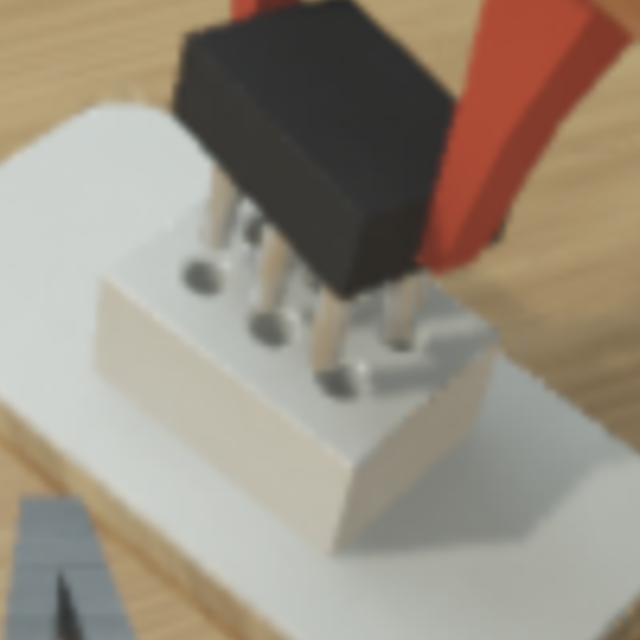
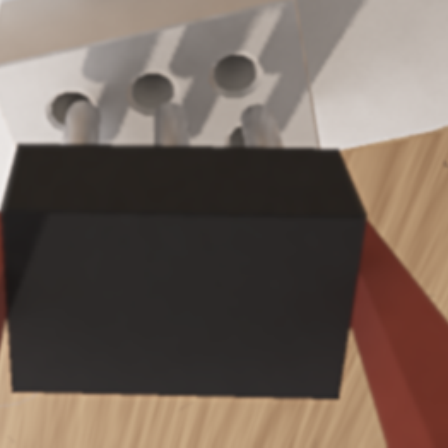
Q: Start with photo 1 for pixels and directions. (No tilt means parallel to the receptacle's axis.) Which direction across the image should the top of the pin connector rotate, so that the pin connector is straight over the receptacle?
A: Left
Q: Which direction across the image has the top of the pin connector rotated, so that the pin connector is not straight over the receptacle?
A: Right
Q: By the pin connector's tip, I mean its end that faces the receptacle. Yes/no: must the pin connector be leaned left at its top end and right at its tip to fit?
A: yes
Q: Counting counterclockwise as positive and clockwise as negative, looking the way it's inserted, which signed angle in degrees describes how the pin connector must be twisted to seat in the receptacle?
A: 14°
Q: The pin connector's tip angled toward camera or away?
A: toward
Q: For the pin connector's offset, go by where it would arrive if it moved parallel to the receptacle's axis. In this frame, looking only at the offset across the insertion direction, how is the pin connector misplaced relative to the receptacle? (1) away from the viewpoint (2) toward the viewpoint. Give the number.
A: 2
